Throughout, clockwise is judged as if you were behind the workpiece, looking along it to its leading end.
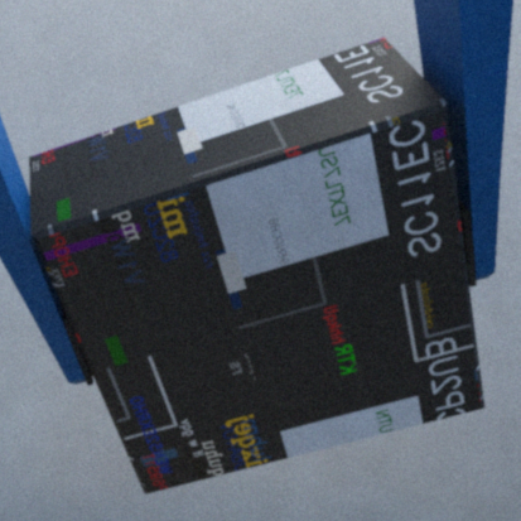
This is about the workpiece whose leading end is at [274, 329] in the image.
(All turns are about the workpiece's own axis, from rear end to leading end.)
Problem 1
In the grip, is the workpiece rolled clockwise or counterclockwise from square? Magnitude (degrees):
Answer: Clockwise, 2°
